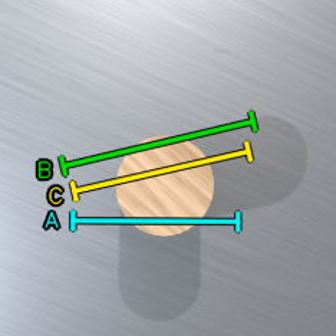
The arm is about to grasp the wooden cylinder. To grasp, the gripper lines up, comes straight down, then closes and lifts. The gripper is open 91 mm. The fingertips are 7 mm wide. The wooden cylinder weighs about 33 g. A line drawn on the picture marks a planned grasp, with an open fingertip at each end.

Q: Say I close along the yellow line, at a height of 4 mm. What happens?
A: It's held firmly, and lifts cleanly.
